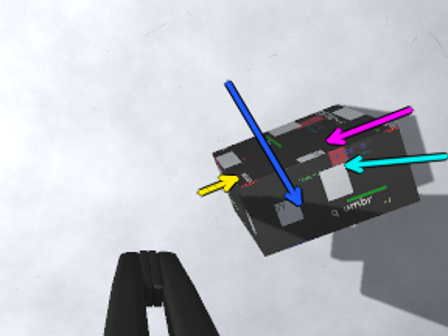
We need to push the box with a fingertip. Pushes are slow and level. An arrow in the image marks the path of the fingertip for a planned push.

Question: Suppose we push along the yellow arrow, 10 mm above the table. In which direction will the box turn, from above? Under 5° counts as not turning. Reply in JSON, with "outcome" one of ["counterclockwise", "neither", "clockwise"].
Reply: {"outcome": "neither"}
